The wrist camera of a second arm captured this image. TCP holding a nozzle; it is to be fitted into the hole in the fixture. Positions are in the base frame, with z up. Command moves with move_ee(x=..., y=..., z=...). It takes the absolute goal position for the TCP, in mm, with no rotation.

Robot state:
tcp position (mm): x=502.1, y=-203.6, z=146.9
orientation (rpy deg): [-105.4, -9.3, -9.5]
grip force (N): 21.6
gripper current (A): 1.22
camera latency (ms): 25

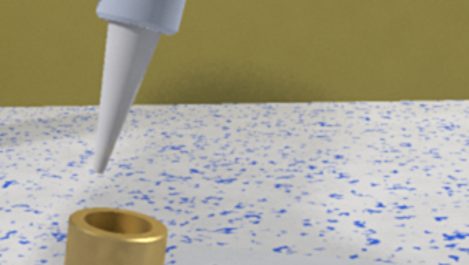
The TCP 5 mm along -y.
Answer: move_ee(x=502.1, y=-208.6, z=146.9)
